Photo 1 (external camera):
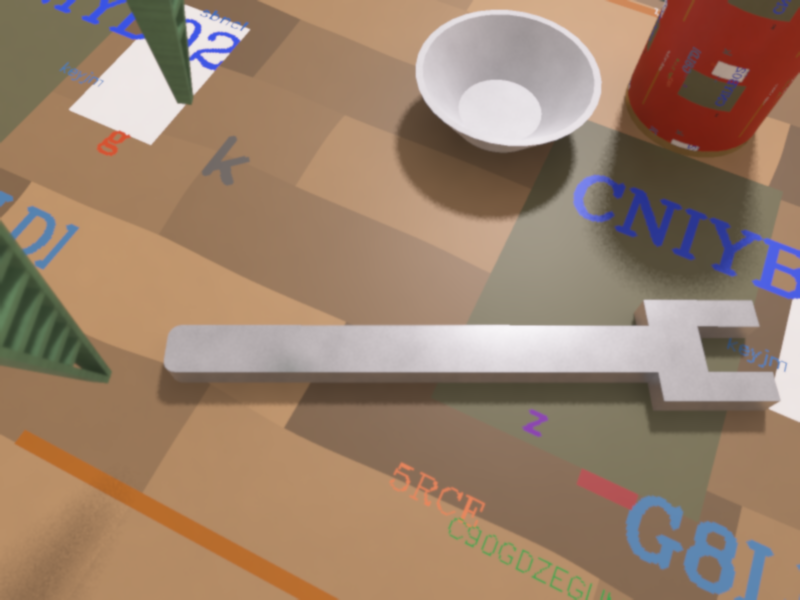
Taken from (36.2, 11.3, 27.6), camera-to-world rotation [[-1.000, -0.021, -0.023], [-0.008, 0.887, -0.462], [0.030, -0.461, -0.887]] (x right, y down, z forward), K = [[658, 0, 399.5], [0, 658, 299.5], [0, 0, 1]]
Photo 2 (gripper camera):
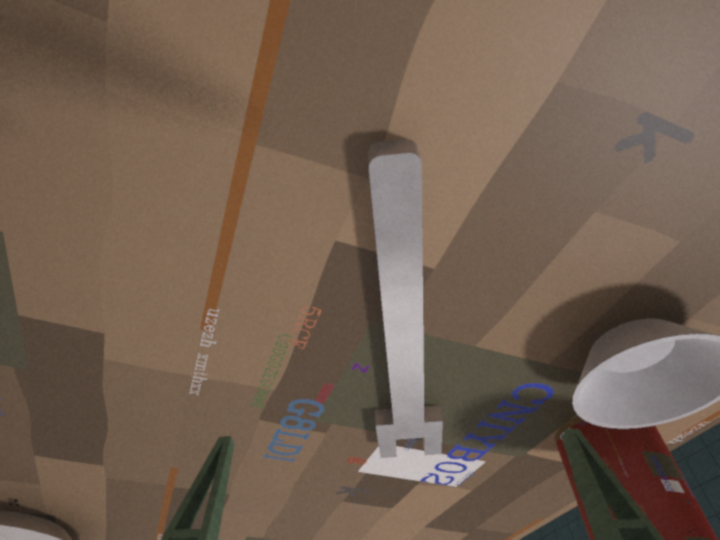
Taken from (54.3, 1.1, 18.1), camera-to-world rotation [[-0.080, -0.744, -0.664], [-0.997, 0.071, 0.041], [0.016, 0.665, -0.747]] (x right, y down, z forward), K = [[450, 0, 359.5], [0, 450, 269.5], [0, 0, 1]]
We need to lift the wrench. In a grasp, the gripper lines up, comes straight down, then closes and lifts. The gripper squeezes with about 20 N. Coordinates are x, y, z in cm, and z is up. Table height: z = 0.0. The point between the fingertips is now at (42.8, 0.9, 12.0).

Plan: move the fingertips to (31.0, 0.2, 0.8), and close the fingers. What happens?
It's held firmly, and lifts cleanly.
